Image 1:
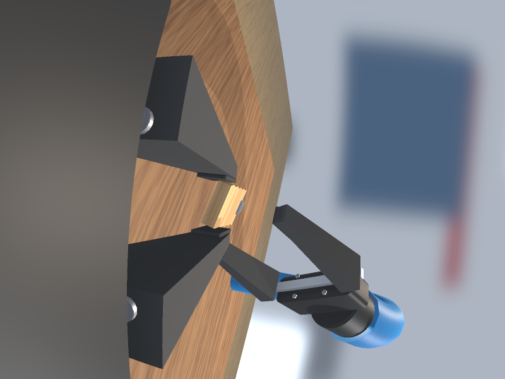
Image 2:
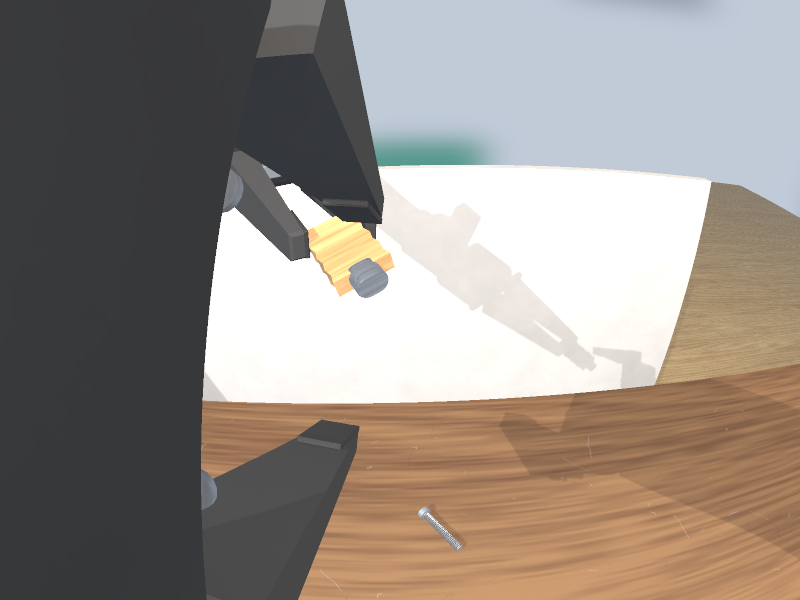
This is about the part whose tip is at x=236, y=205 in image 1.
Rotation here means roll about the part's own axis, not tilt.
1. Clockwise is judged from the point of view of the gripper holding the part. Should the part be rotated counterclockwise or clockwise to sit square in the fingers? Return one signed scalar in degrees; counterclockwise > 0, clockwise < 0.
17

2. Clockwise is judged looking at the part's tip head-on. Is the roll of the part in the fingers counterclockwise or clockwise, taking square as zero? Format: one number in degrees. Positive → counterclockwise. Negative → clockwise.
17

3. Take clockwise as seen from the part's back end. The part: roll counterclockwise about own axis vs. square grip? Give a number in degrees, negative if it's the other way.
-17
